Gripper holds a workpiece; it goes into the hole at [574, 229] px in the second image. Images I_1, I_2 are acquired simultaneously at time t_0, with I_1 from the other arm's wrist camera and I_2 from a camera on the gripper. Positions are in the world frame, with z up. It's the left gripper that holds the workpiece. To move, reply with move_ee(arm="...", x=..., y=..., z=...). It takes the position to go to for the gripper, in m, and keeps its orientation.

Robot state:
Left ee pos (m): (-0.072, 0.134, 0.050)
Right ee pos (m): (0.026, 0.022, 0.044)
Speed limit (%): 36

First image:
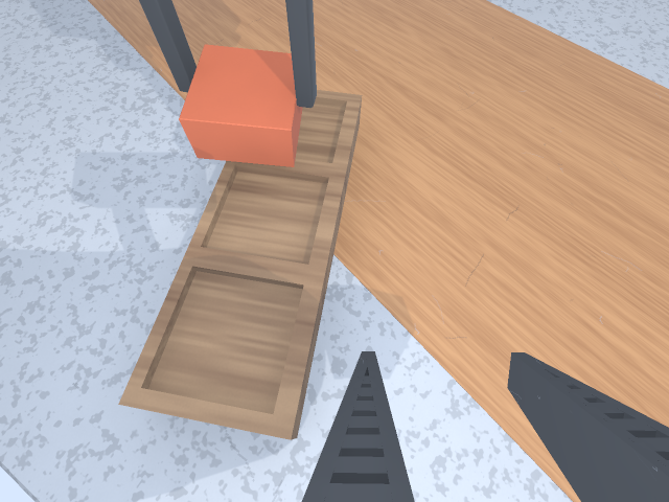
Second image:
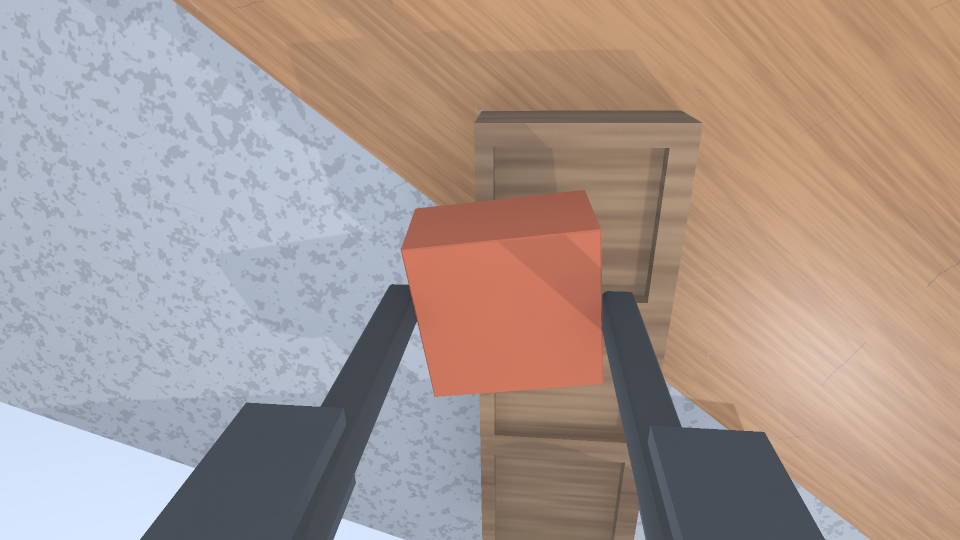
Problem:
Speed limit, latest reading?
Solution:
36%

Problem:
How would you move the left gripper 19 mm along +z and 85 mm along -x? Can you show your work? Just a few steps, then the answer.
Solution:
Now at (-0.072, 0.134, 0.050)
Move by (-0.085, 0.000, 0.019)
x: -0.072 - 0.085 = -0.157
y: 0.134 + 0.000 = 0.134
z: 0.050 + 0.019 = 0.069
So: move_ee(arm="left", x=-0.157, y=0.134, z=0.069)
